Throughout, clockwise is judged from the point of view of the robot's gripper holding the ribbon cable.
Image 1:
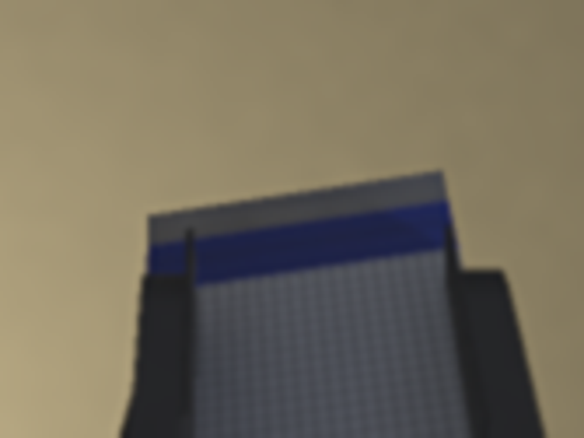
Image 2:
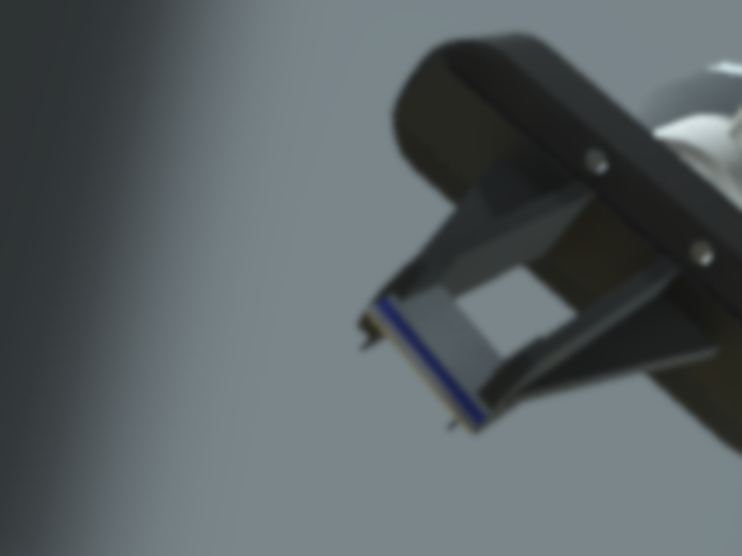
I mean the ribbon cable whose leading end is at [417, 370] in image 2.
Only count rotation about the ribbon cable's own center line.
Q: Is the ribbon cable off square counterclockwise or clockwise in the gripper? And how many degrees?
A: counterclockwise, 9 deg

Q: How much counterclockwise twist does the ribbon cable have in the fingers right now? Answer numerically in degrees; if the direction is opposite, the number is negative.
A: 9
